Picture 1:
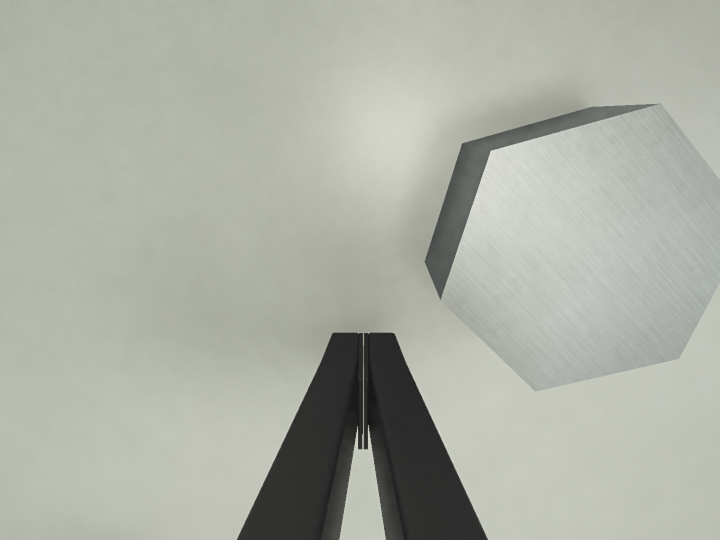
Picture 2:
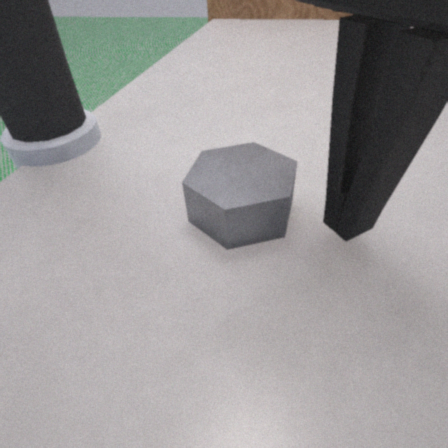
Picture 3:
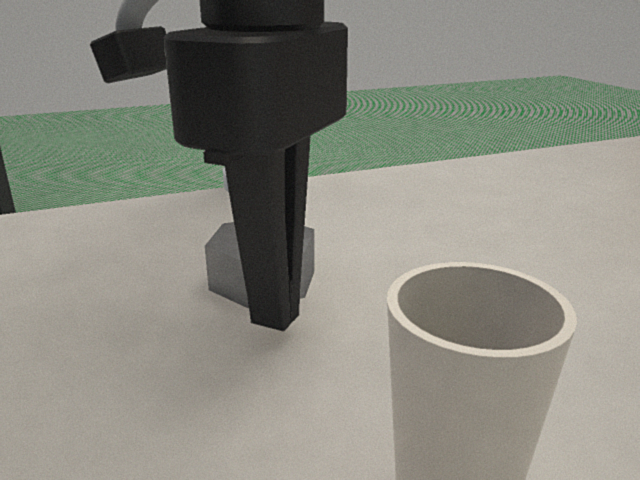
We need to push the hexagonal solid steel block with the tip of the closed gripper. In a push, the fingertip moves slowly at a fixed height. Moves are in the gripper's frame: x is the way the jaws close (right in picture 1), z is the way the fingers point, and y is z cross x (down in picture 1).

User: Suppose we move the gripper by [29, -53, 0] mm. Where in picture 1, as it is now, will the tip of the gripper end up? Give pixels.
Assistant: [459, 209]

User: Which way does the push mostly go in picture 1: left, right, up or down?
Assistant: up

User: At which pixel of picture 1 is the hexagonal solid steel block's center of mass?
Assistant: [564, 244]

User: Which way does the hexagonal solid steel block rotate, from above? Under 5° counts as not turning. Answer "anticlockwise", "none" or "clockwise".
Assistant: clockwise

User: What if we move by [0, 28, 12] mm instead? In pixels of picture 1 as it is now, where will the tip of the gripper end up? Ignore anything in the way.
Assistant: [363, 412]

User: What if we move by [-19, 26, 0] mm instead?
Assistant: [310, 426]

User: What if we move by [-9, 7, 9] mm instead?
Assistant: [338, 367]
